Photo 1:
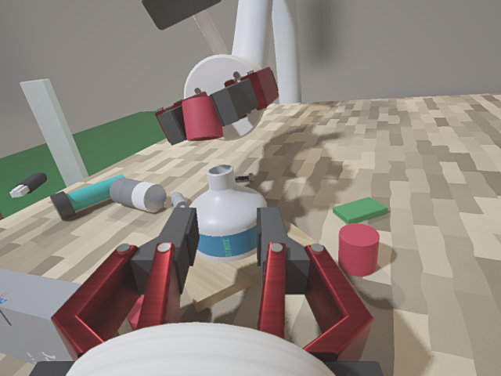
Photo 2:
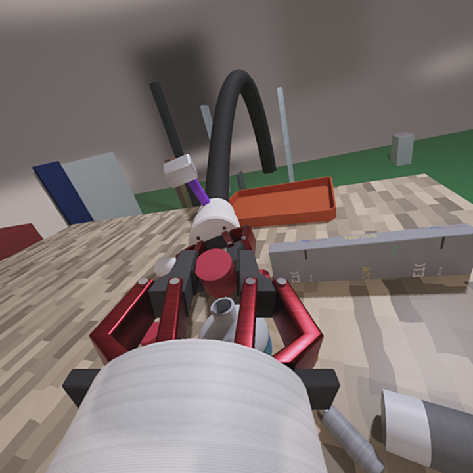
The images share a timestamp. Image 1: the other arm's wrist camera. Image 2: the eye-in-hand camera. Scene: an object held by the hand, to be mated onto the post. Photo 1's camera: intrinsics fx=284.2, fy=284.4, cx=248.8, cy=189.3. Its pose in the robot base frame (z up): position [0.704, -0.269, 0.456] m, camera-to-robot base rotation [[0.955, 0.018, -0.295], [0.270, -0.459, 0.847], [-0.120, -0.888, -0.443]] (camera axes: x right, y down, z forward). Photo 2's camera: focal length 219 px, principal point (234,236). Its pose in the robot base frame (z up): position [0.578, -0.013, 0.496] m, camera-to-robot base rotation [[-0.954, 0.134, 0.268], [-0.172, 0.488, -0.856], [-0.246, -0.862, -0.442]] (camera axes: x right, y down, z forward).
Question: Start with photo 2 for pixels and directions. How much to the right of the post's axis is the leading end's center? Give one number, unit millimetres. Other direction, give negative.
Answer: 5.0

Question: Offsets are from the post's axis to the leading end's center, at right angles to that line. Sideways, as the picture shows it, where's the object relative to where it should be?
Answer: Too far right

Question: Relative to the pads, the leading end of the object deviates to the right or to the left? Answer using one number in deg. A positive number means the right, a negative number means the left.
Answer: 11

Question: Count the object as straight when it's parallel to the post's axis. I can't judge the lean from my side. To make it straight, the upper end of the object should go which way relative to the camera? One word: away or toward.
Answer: away

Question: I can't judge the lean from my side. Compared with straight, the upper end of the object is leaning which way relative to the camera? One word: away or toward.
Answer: toward

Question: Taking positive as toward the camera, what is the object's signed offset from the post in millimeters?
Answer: +2.3 mm

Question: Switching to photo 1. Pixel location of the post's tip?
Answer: (219,169)

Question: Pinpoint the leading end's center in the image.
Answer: (205,138)

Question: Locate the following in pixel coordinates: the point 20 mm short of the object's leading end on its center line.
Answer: (200,104)

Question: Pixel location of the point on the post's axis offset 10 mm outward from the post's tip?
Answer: (217,154)

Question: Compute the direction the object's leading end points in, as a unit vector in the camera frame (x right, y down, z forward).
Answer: [0.13, 0.99, 0.09]

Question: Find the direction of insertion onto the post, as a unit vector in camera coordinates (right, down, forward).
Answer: [0.12, 0.89, 0.44]

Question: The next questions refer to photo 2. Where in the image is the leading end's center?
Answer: (221,282)

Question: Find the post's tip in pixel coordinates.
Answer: (222,305)

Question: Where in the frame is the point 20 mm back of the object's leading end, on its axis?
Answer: (213,265)

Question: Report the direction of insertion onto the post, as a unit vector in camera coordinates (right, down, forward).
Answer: [0.25, 0.86, 0.44]

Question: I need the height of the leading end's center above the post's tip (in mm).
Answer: 20.2 mm

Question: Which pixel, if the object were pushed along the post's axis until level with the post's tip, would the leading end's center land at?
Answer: (229,305)

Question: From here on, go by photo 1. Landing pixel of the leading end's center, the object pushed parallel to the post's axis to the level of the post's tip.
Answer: (211,169)

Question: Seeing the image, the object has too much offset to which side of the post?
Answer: The left

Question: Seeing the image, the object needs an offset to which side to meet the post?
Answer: The right
